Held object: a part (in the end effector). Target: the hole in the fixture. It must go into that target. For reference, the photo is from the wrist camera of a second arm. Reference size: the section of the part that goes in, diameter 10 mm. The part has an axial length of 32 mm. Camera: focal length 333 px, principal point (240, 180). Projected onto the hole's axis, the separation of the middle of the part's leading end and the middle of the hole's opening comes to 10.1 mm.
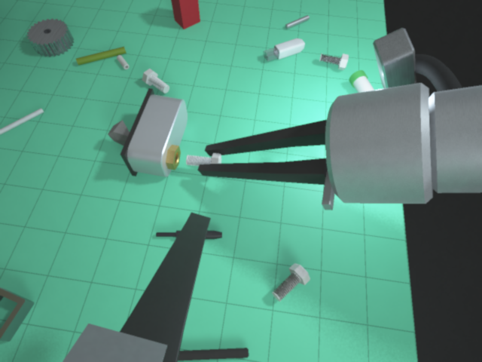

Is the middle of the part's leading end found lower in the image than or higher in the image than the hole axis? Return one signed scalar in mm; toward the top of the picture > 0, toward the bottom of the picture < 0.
-0.1
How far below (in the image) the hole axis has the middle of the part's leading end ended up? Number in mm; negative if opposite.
0.1
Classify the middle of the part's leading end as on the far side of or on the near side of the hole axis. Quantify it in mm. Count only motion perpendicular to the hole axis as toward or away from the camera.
Hard to tell from this view: probably between 12.0 mm to the near side and 3.0 mm to the far side. I'd look again from closer, or from another side.
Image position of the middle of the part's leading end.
(187, 159)
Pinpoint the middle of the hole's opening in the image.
(177, 158)
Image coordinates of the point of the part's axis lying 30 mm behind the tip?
(218, 163)
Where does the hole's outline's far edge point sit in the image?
(178, 158)
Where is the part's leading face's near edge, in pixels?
(186, 159)
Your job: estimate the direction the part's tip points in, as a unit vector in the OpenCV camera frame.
[-0.99, -0.10, 0.07]
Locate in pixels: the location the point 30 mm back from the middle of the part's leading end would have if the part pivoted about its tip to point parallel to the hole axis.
(218, 165)
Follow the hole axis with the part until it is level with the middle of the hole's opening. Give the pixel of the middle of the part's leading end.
(177, 158)
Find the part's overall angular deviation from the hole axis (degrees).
4°
